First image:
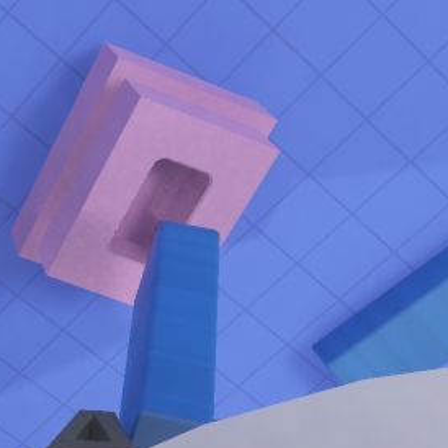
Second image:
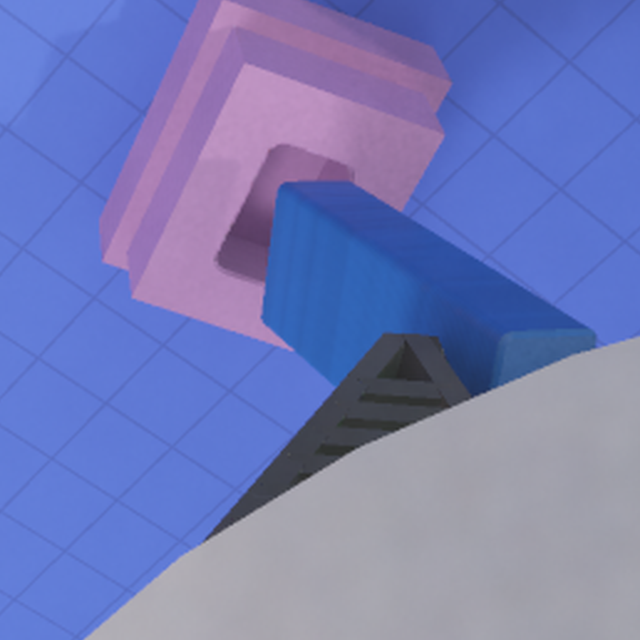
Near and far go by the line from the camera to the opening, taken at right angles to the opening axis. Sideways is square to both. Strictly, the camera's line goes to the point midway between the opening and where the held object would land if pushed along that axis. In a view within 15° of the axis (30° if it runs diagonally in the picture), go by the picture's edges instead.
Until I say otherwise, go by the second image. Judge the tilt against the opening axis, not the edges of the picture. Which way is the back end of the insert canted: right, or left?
It's canted right.

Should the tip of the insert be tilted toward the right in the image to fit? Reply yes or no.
yes

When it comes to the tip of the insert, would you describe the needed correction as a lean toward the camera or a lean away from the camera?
Toward

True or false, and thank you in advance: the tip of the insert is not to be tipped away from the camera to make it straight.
True

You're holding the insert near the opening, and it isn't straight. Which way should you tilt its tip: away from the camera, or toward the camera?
toward

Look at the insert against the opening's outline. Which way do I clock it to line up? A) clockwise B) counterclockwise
A

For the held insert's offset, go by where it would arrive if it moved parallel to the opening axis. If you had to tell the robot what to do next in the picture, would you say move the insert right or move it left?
I'd say move it left.

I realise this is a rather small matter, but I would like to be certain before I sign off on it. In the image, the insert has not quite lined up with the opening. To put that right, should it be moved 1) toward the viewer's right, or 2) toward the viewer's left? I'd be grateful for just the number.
2

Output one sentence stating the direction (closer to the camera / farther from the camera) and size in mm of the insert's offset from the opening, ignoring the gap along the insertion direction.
The insert is 2 mm closer to the camera.

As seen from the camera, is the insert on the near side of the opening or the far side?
near
